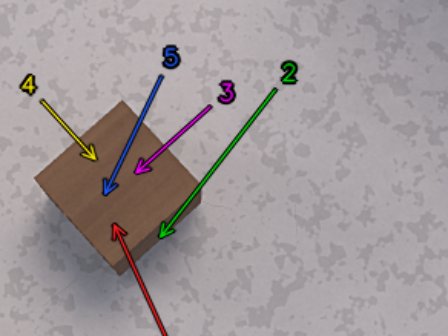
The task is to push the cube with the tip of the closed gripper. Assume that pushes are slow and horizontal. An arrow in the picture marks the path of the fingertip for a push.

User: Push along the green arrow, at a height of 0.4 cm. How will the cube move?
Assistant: It slides, and turns clockwise by about 35° (seen from above).
